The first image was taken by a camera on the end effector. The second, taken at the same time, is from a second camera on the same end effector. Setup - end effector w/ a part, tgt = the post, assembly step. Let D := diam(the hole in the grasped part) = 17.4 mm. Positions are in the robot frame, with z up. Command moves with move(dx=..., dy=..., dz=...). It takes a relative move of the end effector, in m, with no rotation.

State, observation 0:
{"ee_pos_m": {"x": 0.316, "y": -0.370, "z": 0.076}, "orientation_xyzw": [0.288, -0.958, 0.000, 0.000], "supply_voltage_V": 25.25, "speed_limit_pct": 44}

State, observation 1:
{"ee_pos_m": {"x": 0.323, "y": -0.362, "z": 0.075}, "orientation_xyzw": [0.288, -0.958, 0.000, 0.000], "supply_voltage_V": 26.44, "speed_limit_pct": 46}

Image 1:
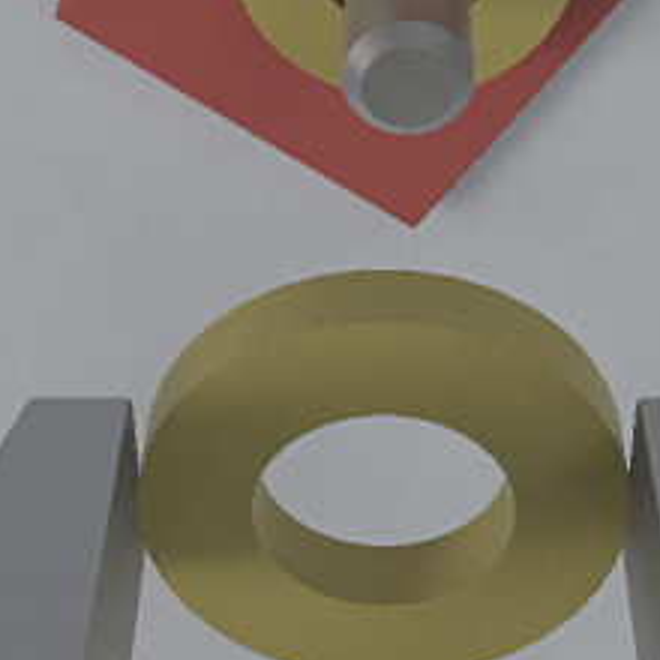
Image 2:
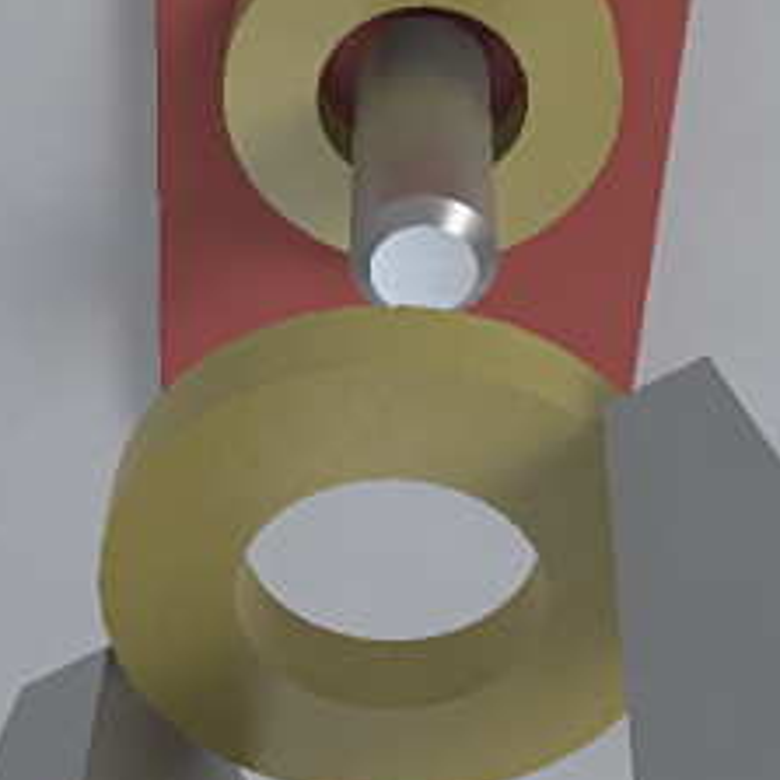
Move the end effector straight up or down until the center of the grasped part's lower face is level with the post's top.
move(dx=0.000, dy=0.000, dz=-0.037)

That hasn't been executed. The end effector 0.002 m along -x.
move(dx=-0.002, dy=0.000, dz=0.000)

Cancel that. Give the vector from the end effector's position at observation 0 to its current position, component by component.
{"x": 0.007, "y": 0.008, "z": -0.001}
